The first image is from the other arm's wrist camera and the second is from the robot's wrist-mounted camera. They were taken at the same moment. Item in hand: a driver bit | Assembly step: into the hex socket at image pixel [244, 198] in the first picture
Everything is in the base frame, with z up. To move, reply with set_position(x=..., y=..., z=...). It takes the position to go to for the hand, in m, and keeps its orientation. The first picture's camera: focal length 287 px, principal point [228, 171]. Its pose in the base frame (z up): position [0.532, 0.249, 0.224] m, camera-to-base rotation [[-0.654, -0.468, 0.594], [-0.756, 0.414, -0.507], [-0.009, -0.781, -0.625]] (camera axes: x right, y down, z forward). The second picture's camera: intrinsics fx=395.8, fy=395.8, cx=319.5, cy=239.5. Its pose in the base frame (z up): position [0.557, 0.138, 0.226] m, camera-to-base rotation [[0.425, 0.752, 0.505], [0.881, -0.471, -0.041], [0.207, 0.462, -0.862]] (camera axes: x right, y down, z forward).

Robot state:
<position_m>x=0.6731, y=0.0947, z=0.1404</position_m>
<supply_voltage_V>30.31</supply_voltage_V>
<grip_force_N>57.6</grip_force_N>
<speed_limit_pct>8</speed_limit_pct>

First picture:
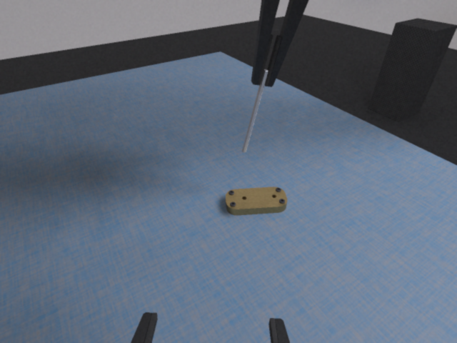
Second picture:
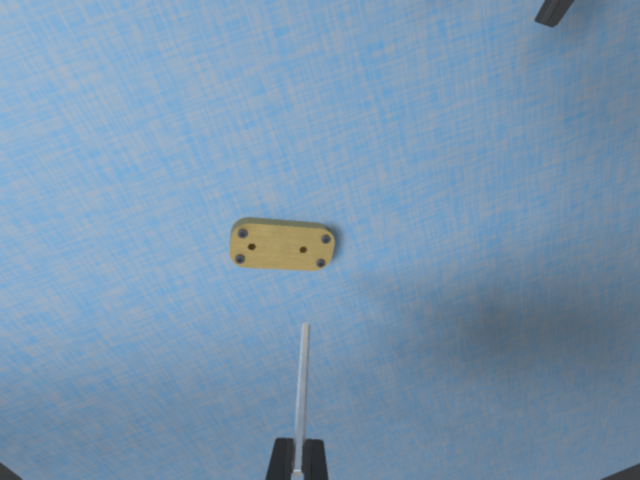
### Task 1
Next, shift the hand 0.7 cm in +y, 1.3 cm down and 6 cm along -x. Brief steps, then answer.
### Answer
Now at x=0.6731, y=0.0947, z=0.1404
Move by x=-0.0600, y=0.0070, z=-0.0130
x: 0.6731 - 0.0600 = 0.6131
y: 0.0947 + 0.0070 = 0.1017
z: 0.1404 - 0.0130 = 0.1274
Final answer: set_position(x=0.6131, y=0.1017, z=0.1274)
